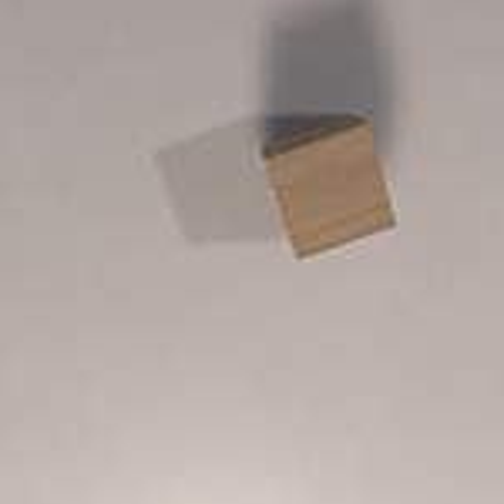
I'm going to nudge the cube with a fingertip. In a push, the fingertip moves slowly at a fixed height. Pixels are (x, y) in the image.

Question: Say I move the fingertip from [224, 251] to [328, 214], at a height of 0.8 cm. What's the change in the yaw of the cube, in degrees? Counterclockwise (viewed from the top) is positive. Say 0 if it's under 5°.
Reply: 53
